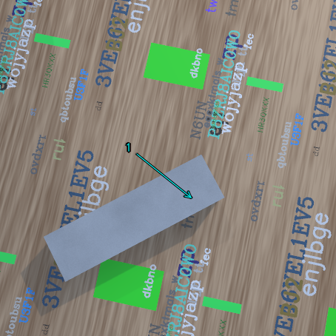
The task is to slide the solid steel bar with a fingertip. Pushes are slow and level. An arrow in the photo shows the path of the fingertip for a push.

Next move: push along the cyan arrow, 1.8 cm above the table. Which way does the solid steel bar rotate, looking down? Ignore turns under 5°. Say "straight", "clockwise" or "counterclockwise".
clockwise
